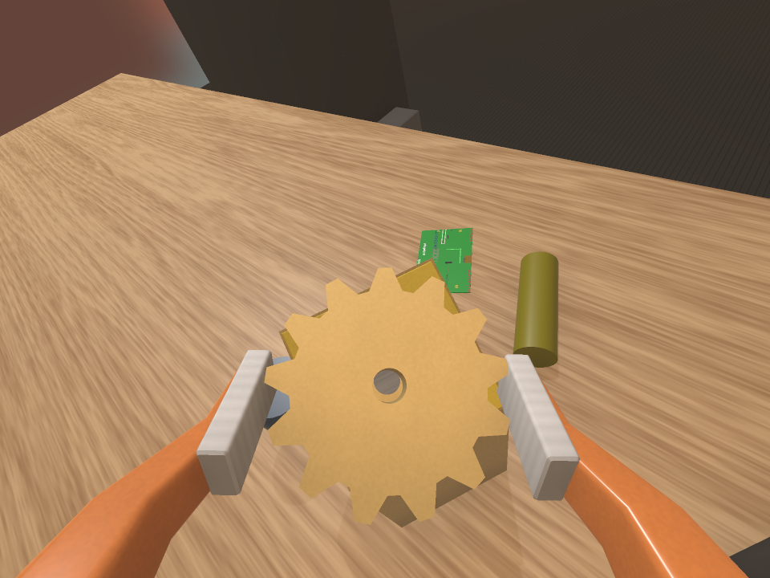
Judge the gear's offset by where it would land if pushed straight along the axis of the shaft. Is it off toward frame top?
No
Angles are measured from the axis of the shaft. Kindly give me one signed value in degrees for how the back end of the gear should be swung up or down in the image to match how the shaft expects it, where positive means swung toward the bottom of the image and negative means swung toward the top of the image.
+5.1°
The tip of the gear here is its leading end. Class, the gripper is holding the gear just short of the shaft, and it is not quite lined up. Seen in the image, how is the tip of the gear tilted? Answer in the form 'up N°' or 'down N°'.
down 5.1°
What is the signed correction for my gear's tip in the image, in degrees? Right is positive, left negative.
2.4°
